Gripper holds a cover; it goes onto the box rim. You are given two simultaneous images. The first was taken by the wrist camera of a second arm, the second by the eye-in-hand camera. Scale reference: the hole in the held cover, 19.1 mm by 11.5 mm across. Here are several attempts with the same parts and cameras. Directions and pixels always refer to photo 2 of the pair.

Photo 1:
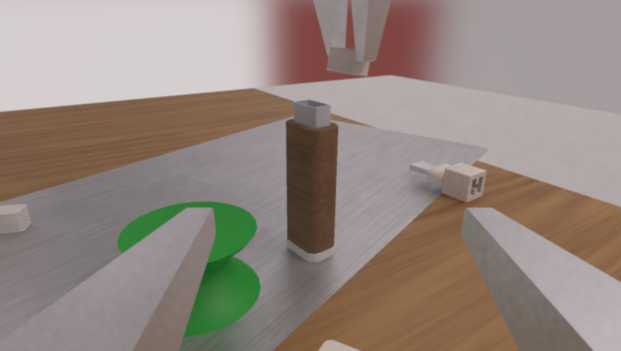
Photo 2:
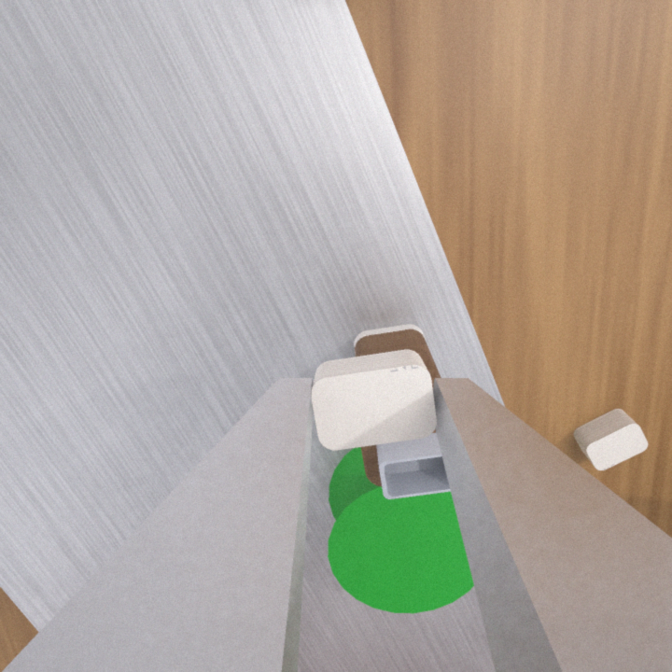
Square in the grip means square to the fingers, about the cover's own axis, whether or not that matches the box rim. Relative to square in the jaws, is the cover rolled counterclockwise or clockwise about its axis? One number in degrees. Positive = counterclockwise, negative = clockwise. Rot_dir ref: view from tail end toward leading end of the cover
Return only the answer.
9
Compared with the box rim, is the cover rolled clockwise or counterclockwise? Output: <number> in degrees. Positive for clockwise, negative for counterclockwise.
0

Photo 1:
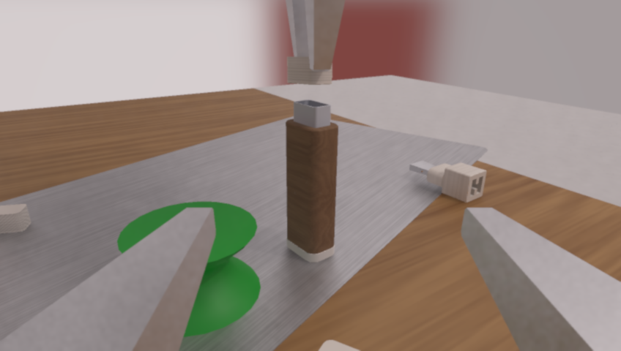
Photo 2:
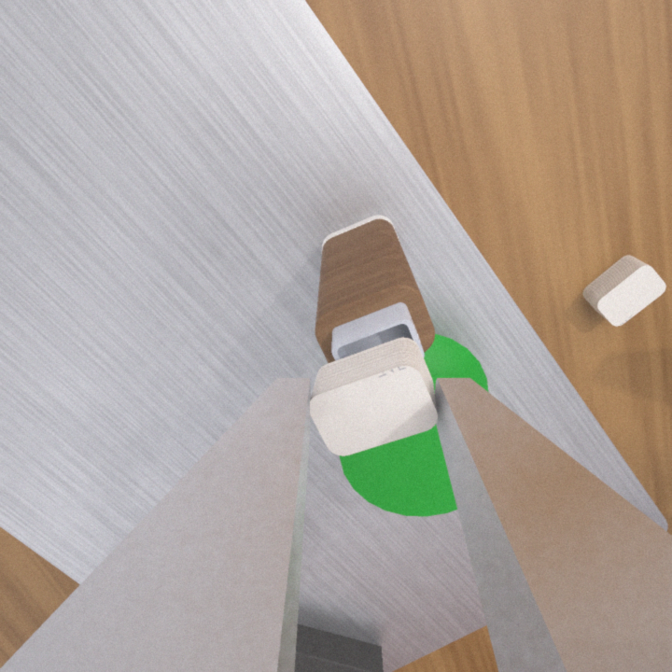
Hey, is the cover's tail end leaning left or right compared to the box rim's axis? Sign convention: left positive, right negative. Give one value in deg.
5
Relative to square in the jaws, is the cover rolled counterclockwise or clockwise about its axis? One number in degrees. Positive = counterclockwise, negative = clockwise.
24
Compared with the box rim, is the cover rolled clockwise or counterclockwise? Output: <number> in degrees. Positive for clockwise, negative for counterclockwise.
-1

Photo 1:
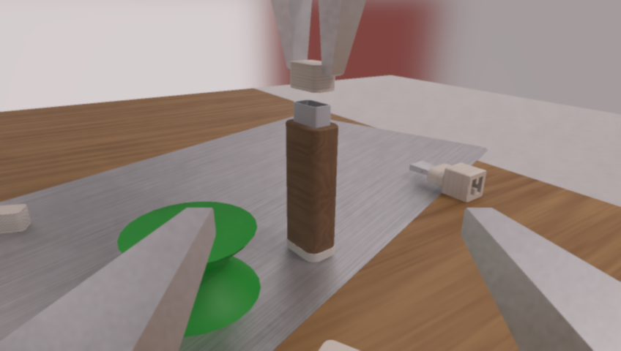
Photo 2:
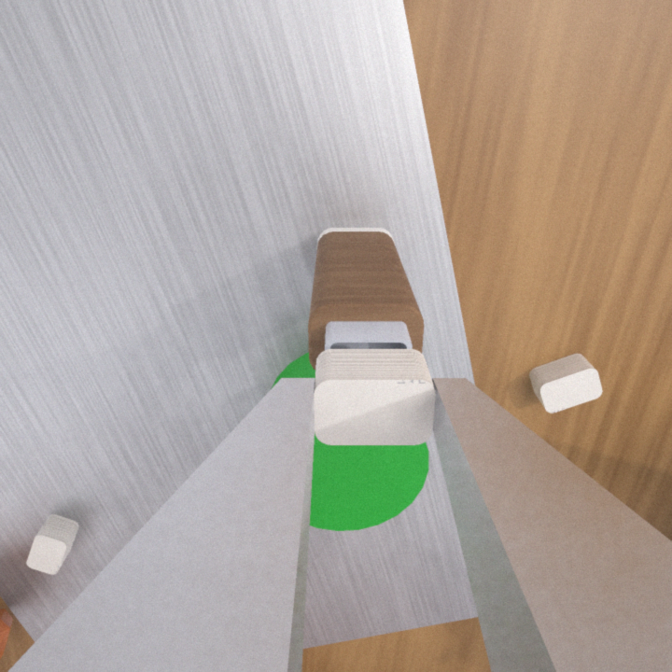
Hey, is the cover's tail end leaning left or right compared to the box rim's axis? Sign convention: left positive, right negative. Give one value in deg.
0
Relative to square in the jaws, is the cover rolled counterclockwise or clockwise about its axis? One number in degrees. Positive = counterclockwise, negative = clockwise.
0
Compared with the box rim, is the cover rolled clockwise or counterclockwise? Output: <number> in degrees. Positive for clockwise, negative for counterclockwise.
0

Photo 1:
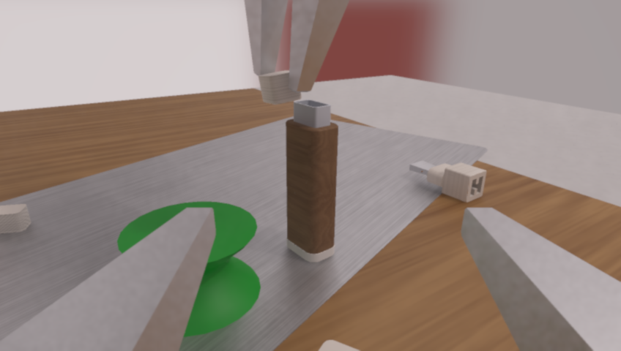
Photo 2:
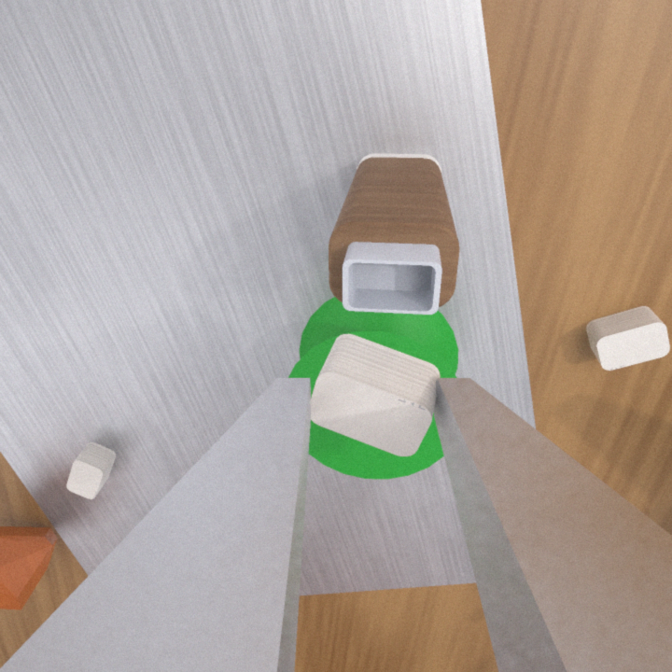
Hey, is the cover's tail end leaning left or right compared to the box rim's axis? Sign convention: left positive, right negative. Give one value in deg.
9
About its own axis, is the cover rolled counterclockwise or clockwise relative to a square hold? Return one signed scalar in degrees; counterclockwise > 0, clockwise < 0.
-14
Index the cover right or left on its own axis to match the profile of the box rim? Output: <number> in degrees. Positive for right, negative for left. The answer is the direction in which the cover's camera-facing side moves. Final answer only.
-15
